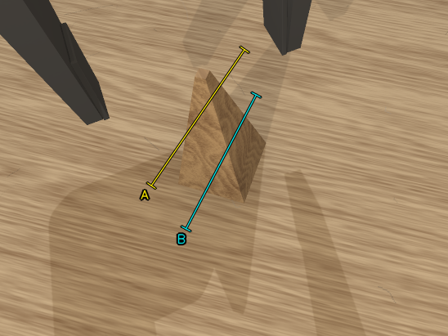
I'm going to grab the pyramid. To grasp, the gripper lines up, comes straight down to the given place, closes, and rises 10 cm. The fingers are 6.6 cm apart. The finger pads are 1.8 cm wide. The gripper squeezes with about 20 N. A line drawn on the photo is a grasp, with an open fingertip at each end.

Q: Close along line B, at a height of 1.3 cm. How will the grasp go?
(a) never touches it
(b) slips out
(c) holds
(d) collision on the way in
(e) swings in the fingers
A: c
